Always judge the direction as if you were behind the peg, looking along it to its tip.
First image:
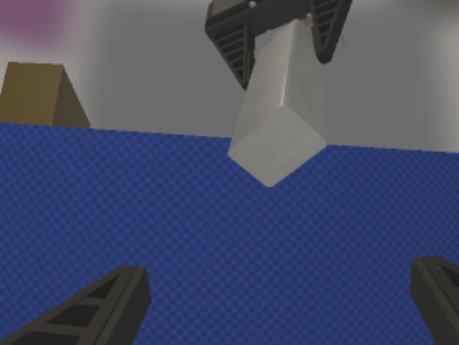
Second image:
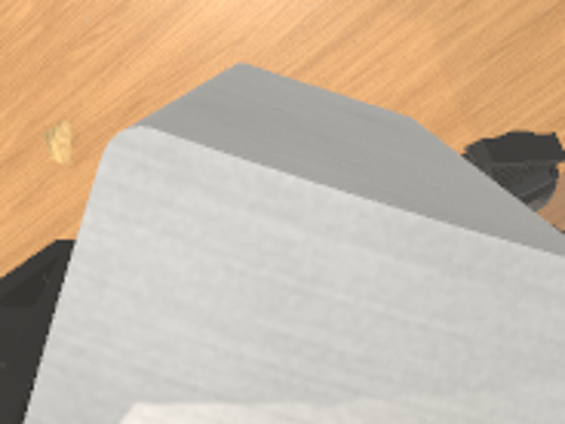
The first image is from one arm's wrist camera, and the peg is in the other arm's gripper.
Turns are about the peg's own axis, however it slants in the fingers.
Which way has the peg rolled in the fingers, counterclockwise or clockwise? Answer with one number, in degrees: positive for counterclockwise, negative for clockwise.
-20

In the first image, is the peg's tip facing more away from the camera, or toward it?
Toward
